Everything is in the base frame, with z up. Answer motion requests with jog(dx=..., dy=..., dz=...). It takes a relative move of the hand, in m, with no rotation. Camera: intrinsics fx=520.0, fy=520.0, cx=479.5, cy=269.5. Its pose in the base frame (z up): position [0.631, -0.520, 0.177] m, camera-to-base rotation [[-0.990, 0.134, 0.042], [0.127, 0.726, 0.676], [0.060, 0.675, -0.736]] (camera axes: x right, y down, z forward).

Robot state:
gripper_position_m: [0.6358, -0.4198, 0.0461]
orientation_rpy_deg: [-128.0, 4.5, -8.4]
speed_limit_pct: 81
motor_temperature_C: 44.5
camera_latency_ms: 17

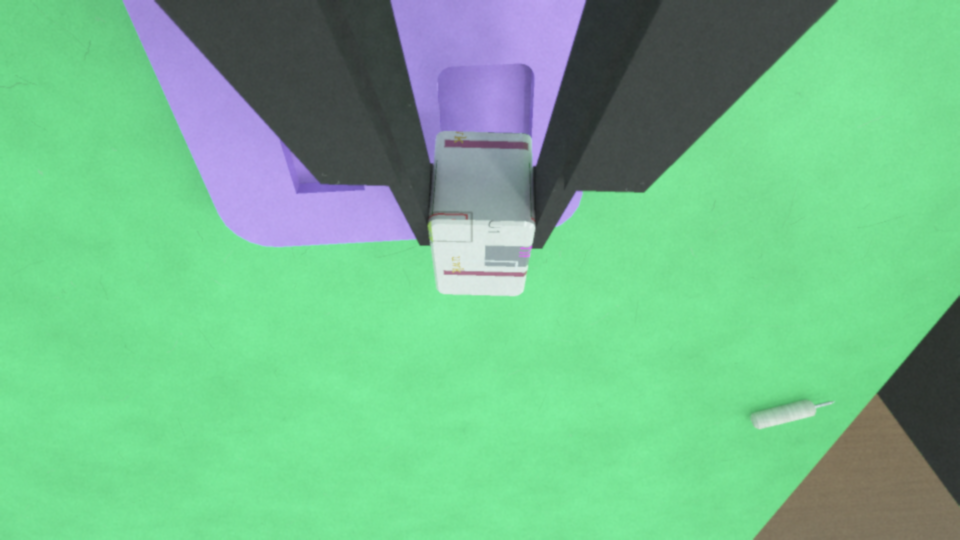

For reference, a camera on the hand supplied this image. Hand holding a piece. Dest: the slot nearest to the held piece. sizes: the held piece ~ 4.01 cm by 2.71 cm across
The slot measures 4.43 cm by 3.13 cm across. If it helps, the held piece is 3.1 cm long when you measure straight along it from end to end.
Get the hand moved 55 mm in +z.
jog(dx=0.0000, dy=0.0000, dz=0.0550)
